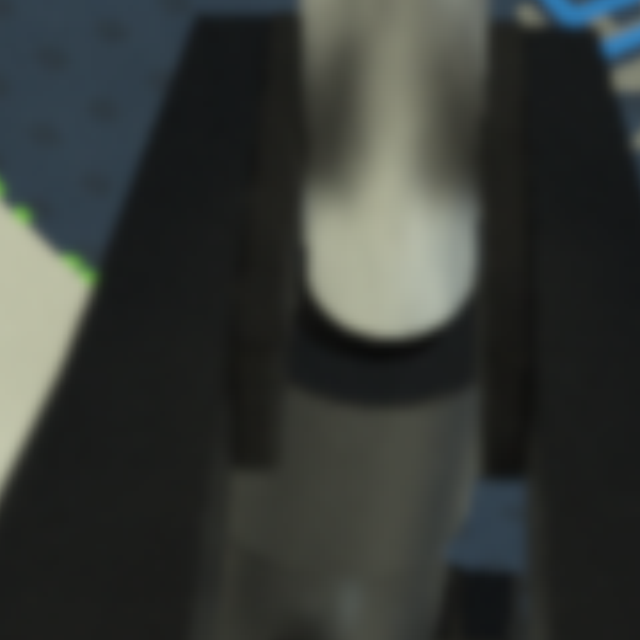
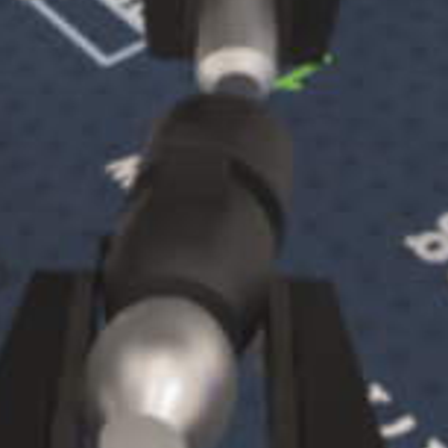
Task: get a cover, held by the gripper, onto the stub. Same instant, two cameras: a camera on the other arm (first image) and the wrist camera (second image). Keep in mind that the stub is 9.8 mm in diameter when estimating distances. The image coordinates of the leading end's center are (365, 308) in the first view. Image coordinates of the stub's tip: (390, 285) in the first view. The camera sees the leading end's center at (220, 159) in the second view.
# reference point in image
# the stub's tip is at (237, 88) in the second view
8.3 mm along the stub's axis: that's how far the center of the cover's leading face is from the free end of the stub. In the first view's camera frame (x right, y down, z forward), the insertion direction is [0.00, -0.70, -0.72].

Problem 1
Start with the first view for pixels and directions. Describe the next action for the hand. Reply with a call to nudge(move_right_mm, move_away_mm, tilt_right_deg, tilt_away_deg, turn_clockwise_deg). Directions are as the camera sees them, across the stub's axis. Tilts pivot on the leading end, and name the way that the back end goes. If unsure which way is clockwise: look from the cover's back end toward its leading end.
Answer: nudge(1.5, -3.9, 9, 17, 0)
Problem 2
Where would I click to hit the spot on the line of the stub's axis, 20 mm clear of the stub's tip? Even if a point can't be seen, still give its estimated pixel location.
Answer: (387, 459)
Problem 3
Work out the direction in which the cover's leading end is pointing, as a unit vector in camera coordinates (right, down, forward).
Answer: [0.16, -0.87, -0.47]
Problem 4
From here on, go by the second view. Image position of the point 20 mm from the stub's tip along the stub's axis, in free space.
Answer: (236, 214)
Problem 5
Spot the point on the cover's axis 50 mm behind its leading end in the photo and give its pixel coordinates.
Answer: (146, 435)
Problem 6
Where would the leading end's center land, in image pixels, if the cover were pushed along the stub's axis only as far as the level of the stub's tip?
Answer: (221, 109)
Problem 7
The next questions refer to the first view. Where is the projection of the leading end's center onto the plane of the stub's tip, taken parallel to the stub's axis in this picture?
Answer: (365, 231)
